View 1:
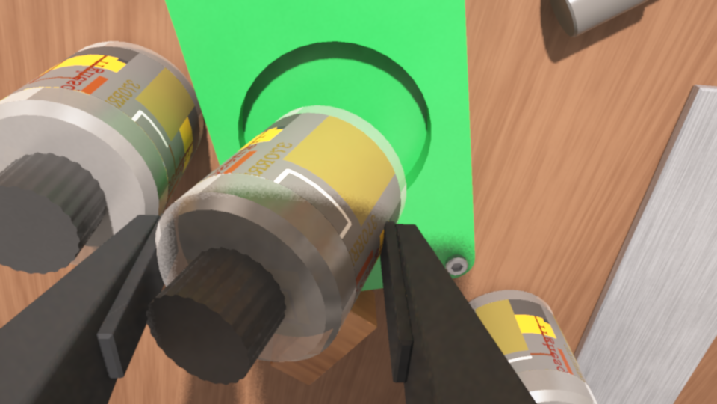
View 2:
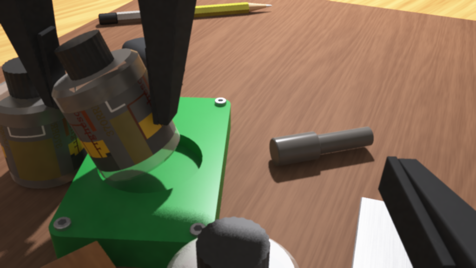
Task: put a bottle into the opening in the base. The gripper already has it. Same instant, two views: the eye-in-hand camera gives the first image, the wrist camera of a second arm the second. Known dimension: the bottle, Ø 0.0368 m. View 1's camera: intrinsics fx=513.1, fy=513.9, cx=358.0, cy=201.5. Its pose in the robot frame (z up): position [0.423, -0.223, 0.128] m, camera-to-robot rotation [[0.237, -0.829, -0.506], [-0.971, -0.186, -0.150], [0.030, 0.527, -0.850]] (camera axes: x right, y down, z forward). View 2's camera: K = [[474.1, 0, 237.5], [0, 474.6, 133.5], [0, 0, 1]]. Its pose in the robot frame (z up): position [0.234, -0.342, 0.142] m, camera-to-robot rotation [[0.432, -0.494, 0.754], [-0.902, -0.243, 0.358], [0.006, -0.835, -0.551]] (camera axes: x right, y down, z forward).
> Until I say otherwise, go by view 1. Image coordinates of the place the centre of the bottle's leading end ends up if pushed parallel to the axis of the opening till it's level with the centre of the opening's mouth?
x=334, y=164
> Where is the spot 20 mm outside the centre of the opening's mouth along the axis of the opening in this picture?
x=334, y=179
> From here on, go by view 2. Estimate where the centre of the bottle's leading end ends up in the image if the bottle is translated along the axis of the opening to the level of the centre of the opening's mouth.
x=144, y=168
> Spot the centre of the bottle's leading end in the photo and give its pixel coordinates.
x=142, y=156
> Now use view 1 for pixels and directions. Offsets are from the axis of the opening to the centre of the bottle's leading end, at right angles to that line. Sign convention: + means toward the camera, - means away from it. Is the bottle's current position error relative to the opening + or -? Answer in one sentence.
The error is -.
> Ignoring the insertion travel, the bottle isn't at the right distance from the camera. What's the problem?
It's too far from the camera.
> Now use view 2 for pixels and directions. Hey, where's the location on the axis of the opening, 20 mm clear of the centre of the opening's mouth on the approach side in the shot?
x=146, y=121
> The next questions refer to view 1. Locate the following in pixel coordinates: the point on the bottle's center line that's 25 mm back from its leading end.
x=286, y=233
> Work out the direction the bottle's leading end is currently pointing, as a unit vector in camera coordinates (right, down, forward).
[0.35, -0.50, 0.79]
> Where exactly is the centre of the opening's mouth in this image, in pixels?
x=335, y=139
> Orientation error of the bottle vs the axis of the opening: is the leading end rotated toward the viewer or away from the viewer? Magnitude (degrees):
1 degree toward
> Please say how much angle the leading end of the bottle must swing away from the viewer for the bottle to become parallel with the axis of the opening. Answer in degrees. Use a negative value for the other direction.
1
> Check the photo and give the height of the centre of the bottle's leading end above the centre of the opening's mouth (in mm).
6.3
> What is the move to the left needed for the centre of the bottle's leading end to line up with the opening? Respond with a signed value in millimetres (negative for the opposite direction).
-0.1
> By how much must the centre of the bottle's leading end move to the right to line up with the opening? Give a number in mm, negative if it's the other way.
0.1
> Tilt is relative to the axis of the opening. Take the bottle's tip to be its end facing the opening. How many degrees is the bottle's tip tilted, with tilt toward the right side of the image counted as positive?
22°
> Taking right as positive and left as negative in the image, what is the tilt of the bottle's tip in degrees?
22°
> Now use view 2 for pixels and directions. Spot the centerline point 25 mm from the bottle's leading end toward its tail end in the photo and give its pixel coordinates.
x=114, y=107
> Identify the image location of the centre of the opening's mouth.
x=150, y=159
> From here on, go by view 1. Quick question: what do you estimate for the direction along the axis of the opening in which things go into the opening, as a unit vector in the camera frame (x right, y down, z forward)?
[-0.03, -0.53, 0.85]
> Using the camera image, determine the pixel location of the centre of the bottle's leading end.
x=334, y=176
